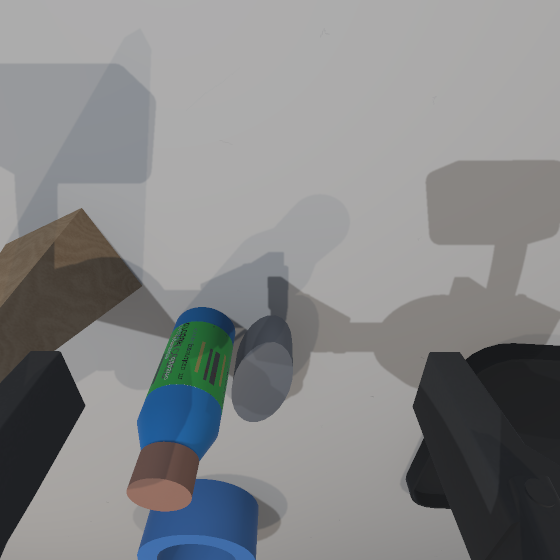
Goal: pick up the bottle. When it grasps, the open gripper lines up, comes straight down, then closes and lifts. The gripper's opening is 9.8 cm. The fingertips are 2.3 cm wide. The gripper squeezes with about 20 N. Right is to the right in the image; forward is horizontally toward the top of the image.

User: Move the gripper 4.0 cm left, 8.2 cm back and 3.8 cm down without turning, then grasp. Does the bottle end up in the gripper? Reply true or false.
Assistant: true

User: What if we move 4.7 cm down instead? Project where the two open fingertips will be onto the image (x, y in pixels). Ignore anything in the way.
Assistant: (133, 288) and (380, 288)

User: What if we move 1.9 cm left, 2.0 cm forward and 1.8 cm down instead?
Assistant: (19, 286) and (349, 287)

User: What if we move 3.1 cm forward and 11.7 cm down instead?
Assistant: (168, 163) and (357, 163)

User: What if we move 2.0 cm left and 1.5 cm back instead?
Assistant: (24, 414) and (343, 415)
